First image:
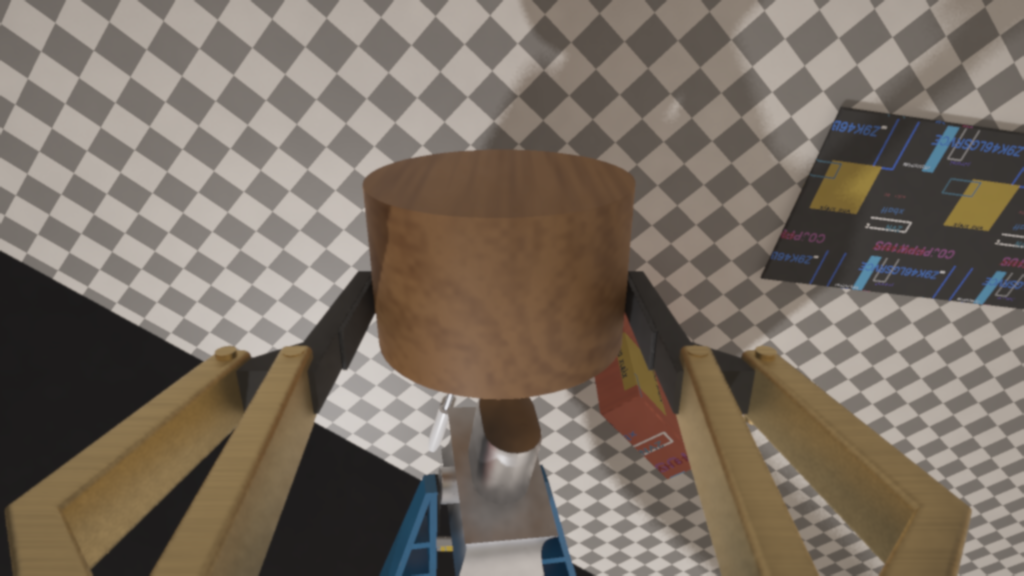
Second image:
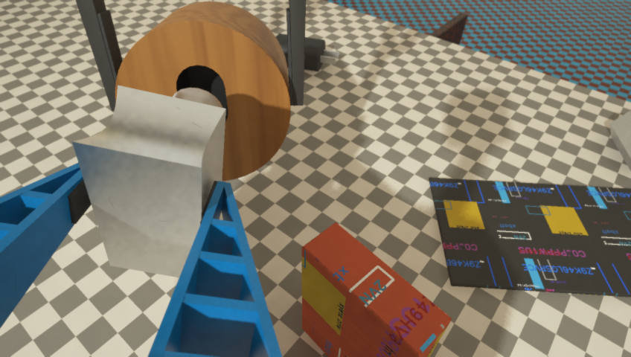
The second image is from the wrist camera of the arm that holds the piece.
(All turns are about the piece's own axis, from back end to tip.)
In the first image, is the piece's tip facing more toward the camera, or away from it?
toward
